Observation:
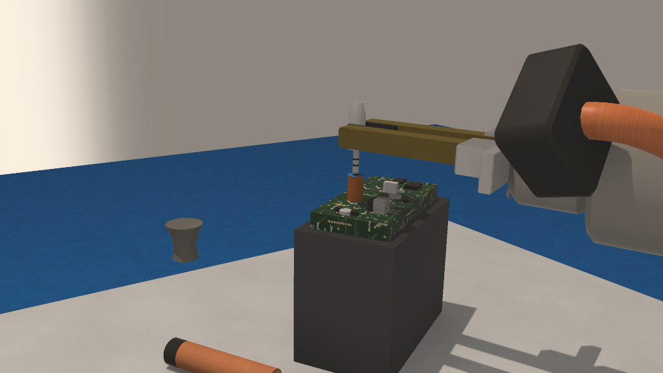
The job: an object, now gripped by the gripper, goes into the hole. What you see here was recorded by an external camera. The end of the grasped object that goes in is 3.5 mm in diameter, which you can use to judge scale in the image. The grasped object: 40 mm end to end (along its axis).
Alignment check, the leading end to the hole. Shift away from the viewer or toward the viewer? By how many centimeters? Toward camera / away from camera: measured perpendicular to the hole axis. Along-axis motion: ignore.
Can't tell exactly from this view: probably between 0.80 cm toward and 0.20 cm away. A closer look or another angle would help.

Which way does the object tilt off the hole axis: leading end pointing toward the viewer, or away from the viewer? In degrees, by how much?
0 degrees

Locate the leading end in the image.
(355, 172)

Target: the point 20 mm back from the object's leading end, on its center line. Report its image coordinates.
(356, 138)

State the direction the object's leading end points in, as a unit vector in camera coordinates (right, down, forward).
[-0.02, 0.97, 0.26]

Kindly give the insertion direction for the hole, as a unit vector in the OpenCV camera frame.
[-0.02, 0.96, 0.27]

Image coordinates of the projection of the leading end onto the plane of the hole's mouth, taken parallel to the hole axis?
(355, 174)
